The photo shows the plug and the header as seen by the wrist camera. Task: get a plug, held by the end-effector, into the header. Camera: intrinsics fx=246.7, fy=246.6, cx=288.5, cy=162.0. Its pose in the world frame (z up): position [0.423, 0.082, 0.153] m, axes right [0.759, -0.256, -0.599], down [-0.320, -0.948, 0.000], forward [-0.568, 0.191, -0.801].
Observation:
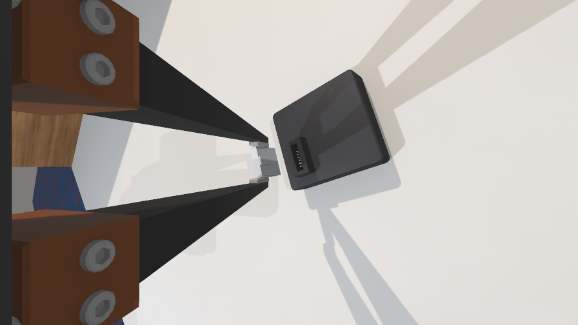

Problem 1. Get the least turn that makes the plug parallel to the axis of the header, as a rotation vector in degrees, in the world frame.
[0, 0, 0]

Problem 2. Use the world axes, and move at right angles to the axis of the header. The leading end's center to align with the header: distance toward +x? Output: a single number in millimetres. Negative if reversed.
8.8

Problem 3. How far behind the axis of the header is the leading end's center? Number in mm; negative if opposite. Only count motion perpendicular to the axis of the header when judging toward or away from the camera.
8.2

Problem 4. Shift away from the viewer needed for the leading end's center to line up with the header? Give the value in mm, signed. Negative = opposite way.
-8.2

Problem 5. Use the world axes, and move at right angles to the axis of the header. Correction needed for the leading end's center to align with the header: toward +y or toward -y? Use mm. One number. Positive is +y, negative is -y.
0.3

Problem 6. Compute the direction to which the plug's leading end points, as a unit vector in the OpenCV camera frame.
[0.60, 0.00, 0.80]

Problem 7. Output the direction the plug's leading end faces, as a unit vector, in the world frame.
[0.00, 0.00, -1.00]

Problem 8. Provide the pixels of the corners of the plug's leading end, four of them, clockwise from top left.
(269, 150), (275, 148), (281, 174), (275, 176)

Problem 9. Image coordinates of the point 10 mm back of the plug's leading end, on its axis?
(264, 162)

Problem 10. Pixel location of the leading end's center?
(275, 162)

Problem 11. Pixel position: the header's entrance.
(296, 157)

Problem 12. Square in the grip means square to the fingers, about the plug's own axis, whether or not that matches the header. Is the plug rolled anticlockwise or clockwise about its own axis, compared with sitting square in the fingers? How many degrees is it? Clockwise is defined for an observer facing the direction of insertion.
16° anticlockwise

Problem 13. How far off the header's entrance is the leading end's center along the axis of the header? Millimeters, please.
11.5 mm

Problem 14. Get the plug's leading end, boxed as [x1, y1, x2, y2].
[269, 148, 281, 176]

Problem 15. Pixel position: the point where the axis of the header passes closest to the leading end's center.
(286, 157)

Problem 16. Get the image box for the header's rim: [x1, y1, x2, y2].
[290, 142, 303, 171]

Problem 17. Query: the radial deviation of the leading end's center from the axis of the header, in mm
8.8
